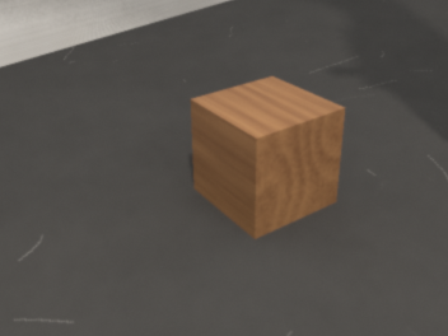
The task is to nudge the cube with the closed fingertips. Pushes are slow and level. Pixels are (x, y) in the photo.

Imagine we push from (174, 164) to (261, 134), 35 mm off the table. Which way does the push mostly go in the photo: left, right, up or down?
right

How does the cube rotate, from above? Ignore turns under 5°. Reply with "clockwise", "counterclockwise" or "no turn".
no turn
